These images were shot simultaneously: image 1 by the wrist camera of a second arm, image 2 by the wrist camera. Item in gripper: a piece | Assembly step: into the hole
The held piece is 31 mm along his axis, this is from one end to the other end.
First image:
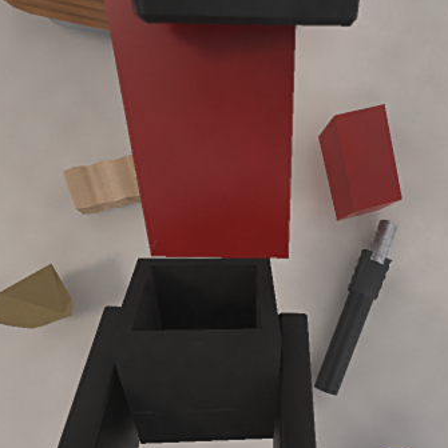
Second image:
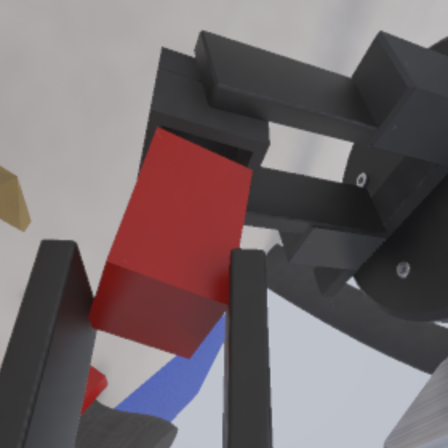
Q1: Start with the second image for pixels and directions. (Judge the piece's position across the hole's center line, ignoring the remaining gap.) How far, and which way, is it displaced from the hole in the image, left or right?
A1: 1 mm left

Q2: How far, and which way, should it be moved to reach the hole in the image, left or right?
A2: 1 mm right

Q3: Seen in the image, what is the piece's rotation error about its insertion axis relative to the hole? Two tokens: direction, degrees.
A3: clockwise 5.5

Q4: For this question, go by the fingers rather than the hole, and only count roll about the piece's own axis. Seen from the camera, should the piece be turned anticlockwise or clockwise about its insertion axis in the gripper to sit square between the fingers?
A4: Anticlockwise

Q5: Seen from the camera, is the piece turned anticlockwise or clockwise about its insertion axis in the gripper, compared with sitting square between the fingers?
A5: Clockwise

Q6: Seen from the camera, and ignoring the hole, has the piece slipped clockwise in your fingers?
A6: Yes

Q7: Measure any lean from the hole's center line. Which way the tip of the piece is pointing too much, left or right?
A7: It points too much to the right.

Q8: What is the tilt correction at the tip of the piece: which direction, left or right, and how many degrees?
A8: Left, 7.0°

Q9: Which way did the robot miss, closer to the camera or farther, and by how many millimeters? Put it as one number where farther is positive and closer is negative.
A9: -5 mm
